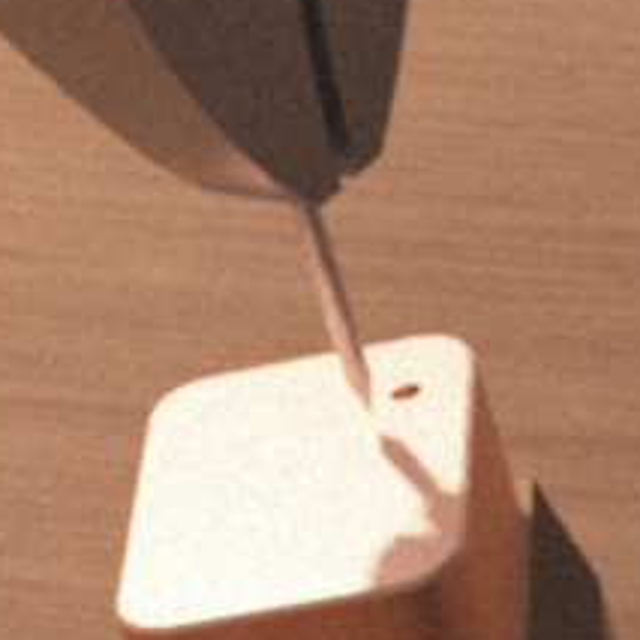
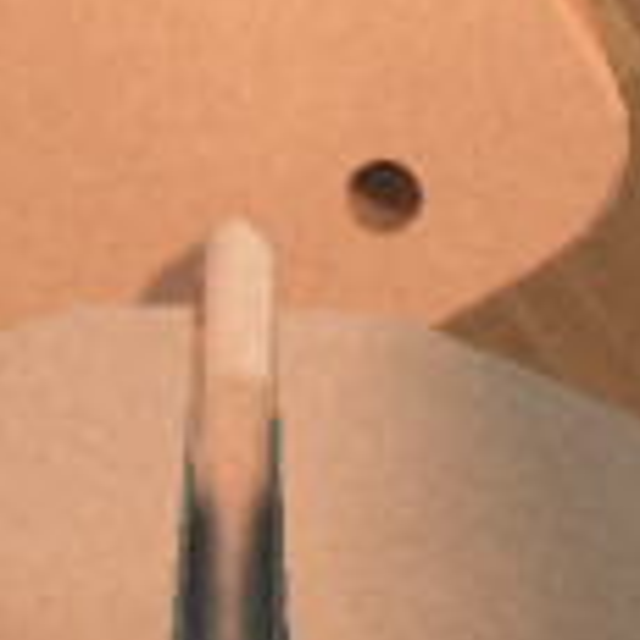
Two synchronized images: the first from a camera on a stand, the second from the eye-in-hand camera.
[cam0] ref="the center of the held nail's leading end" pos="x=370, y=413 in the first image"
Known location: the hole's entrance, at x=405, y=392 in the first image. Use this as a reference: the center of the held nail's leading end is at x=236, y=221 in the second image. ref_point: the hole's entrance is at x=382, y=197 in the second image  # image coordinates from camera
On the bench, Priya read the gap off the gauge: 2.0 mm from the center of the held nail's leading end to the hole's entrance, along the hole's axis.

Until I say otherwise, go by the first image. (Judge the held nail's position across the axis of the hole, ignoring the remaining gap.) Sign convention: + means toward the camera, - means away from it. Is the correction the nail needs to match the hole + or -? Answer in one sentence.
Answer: The correction is -.
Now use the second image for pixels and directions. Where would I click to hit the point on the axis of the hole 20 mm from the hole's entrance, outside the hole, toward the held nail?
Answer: x=400, y=349
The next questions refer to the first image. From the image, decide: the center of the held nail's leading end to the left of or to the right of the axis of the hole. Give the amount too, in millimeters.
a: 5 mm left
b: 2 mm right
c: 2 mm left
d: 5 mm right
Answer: a
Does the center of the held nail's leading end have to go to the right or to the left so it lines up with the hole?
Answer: right
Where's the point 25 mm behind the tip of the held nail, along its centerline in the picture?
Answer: x=312, y=231
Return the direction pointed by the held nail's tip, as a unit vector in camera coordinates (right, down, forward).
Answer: [0.32, 0.86, 0.40]
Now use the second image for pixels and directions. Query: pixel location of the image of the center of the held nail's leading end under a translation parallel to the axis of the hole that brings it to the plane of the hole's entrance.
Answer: x=237, y=208
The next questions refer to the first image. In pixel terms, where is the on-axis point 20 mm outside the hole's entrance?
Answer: x=360, y=248
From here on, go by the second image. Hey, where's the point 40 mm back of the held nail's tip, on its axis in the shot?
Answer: x=230, y=589
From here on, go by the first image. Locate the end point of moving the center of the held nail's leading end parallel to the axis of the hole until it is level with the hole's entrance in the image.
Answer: x=374, y=426
